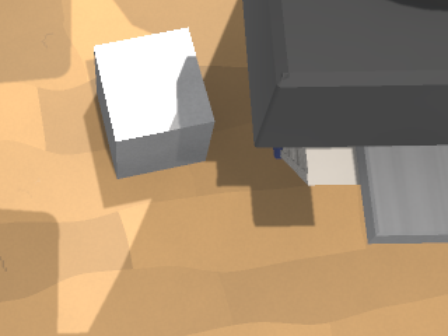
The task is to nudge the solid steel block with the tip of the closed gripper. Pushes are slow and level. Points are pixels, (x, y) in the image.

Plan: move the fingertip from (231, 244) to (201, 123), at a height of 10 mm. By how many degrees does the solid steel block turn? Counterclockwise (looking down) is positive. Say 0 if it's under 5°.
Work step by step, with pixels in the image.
In the image, it goes mostly up.
The center of mass is at (151, 105). Projected to the push's height, it's at (151, 110).
The push's line passes right of the center of mass.
Pushing up, right of the center of mass, turns it counterclockwise.
Answer: 37
